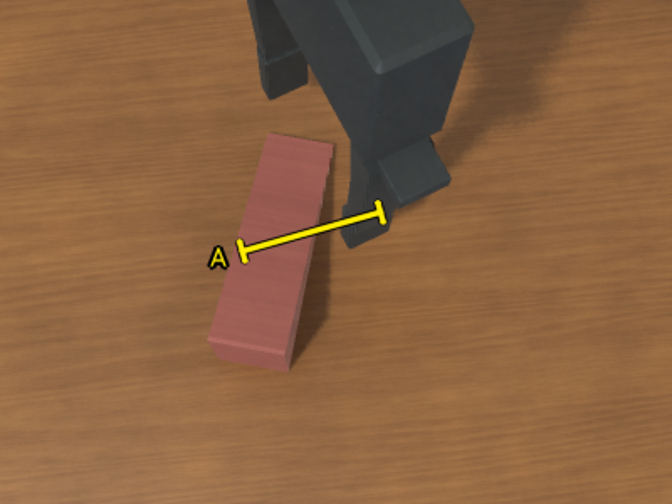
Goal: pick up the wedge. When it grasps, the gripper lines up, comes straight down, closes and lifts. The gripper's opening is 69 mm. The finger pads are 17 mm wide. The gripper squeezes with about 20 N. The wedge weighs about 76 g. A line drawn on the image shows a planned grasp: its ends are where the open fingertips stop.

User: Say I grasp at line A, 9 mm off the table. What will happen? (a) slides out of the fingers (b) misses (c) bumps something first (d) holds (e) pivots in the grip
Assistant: c
